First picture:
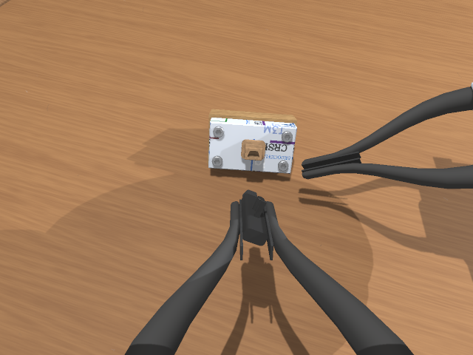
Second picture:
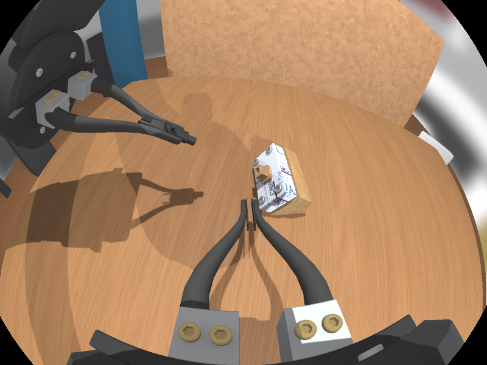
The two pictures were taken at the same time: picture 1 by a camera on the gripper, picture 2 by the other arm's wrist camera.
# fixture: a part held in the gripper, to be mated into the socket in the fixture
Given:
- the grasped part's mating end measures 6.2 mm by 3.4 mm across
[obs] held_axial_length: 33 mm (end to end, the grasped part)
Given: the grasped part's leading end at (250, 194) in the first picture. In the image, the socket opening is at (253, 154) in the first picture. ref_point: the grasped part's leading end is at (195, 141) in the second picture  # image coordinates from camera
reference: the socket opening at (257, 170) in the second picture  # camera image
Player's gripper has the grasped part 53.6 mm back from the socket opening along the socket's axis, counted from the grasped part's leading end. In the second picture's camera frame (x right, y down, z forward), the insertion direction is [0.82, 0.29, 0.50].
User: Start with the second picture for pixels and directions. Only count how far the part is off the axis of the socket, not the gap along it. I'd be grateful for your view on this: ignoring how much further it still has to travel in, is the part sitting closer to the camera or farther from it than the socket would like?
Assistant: farther

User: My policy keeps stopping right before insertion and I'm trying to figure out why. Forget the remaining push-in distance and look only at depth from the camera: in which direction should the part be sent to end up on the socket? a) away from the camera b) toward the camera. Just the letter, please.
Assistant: b

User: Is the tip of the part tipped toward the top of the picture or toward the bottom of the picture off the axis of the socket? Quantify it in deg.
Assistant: Down, 0.4°
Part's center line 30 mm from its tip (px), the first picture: (254, 232)
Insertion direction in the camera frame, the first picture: [0.02, -0.39, 0.92]
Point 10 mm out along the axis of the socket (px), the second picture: (247, 166)
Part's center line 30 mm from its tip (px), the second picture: (154, 125)
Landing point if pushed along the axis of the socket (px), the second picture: (257, 167)
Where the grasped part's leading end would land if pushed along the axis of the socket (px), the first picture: (248, 153)
